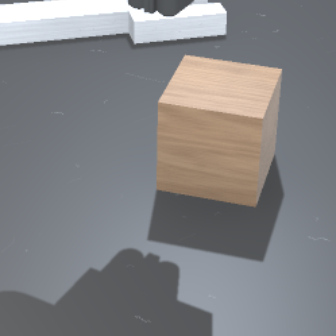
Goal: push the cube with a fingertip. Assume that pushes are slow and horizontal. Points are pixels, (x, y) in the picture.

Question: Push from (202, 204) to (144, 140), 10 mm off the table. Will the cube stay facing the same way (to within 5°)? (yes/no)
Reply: no
